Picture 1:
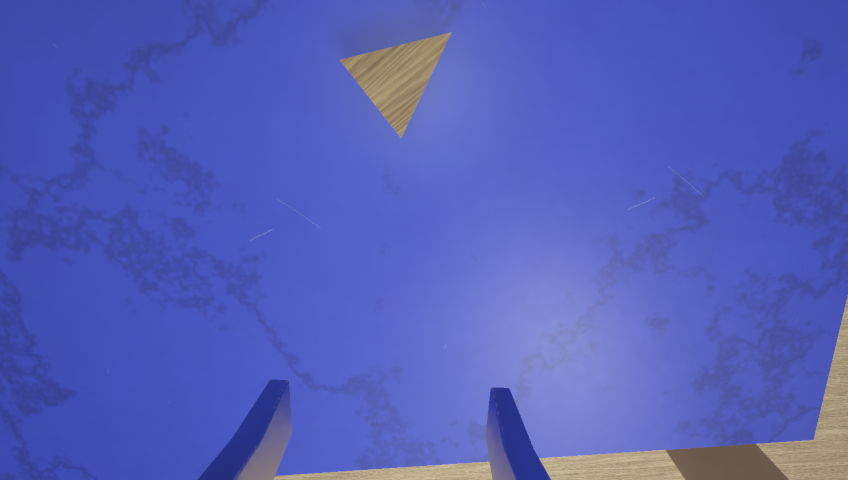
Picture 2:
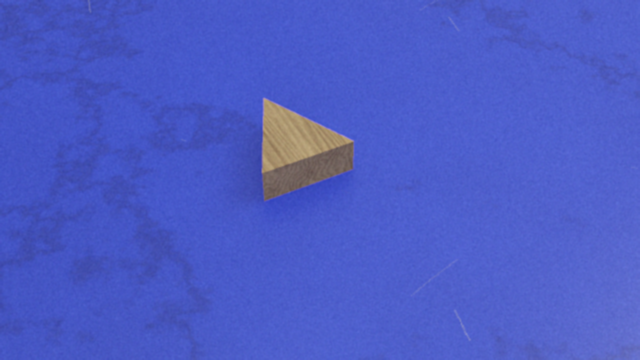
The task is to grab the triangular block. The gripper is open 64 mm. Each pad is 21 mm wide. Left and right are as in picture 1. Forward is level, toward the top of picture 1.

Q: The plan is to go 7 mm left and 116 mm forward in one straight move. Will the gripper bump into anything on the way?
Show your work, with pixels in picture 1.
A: Path of the gripper's tip: (389, 410) to (350, 15)
Height above the table: 173 mm to 173 mm
Nothing is in the way.
Answer: No.
